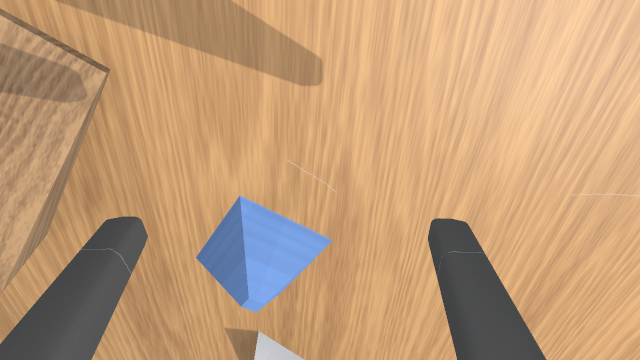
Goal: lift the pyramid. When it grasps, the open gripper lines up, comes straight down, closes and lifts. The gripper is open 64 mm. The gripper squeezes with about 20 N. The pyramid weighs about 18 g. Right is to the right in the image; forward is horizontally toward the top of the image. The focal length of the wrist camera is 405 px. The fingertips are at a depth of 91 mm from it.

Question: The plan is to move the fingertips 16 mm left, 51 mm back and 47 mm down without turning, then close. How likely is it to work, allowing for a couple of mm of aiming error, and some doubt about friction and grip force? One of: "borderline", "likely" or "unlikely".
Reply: unlikely
